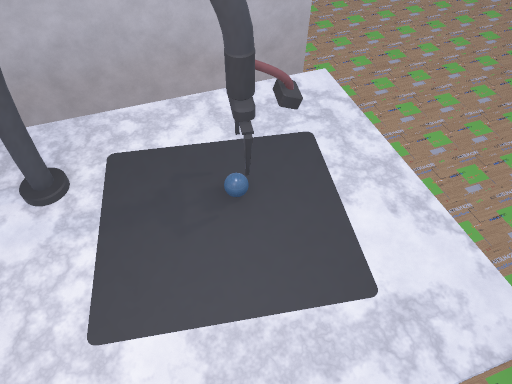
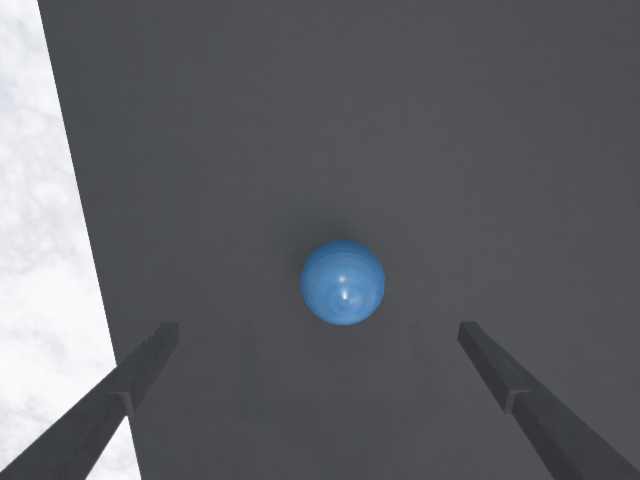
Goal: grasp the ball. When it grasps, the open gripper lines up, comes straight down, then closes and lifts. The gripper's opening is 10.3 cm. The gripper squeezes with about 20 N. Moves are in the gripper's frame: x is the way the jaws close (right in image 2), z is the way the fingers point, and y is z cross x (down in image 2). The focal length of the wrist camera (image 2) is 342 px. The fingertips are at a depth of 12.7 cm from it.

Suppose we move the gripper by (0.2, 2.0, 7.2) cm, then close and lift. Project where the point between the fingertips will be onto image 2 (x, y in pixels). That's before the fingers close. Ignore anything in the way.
(322, 290)

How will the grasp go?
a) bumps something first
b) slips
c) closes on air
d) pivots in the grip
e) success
e

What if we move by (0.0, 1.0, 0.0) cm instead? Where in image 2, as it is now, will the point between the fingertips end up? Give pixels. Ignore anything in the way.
(319, 354)

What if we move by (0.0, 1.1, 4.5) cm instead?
(319, 299)
